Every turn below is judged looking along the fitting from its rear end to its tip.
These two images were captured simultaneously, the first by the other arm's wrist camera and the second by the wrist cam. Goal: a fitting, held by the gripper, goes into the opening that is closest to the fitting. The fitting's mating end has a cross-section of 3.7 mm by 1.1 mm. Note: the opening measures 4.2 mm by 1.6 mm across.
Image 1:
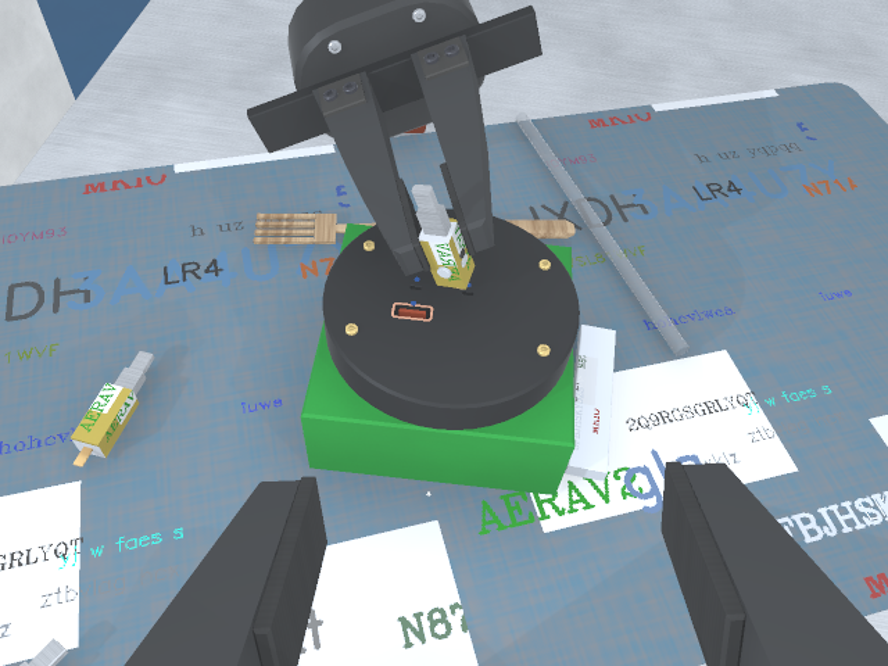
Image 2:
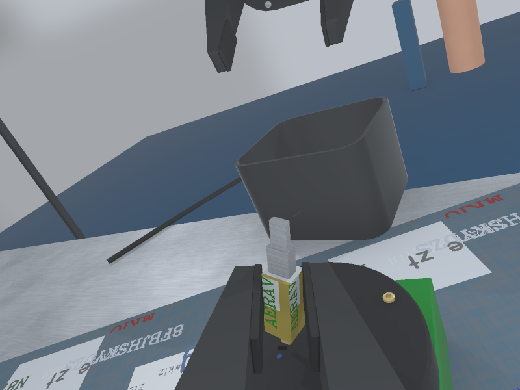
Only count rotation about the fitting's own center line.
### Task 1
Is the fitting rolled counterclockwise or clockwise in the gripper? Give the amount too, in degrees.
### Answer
clockwise, 31.9°
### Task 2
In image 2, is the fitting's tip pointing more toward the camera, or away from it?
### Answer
away
